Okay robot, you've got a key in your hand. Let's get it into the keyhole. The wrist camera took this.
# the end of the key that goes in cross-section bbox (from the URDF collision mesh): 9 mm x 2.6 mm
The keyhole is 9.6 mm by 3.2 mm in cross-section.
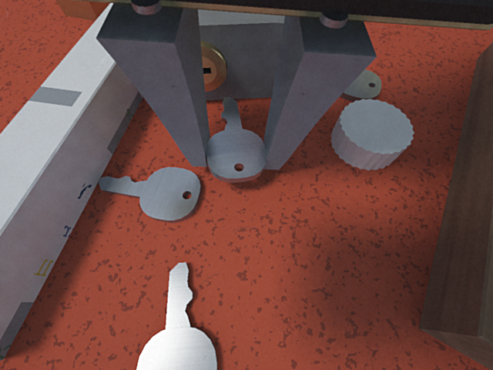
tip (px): [226, 99]
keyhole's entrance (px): [200, 71]
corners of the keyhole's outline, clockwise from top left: [190, 68], [210, 67], [211, 73], [191, 74]
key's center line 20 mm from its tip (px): [232, 130]
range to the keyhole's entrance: 12.5 cm
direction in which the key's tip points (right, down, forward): [-0.16, -0.87, 0.46]
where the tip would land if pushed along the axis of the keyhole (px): [226, 86]
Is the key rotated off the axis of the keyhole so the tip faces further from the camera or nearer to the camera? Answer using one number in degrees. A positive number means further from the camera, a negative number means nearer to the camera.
1
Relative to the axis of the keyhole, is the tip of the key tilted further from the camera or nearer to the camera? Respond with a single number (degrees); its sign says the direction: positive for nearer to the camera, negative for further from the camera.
-1
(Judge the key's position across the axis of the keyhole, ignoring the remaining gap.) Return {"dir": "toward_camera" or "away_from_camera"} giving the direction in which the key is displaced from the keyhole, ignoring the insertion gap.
{"dir": "away_from_camera"}
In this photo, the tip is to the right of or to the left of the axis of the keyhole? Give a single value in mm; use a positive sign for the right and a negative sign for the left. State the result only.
13
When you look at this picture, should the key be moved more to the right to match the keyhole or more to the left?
left
